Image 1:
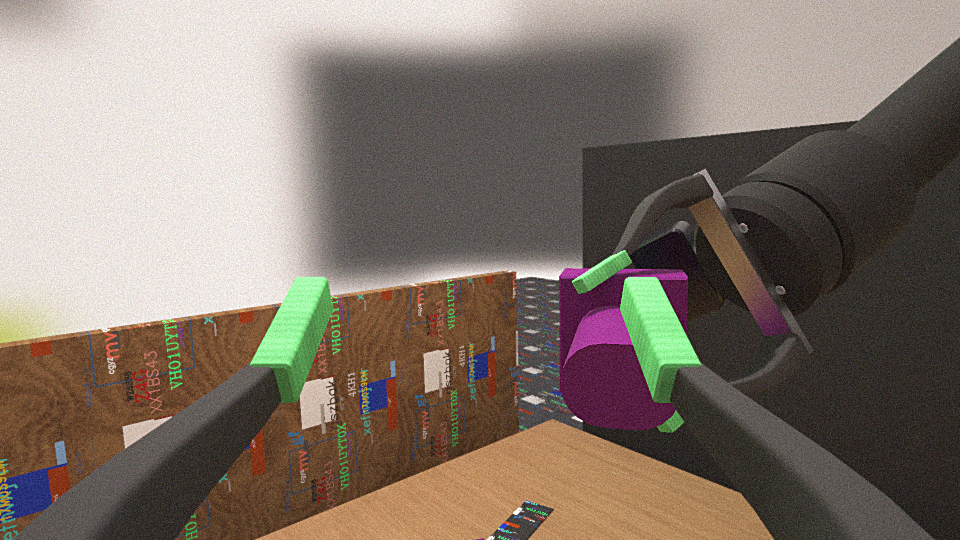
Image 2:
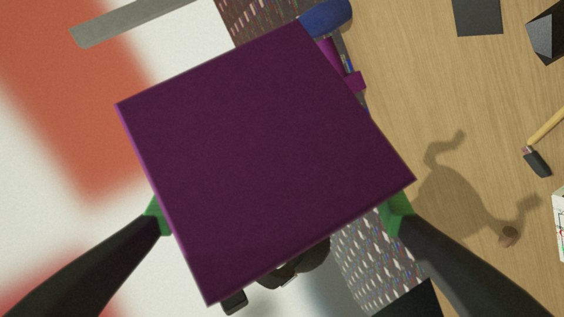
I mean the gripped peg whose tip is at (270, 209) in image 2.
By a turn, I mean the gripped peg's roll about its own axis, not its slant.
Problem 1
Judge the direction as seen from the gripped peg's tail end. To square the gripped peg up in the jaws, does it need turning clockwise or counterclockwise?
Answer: Clockwise
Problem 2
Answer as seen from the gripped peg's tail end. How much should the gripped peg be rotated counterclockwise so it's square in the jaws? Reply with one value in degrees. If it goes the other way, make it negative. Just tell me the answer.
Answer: -30
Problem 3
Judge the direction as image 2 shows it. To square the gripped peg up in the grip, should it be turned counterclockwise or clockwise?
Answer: Clockwise
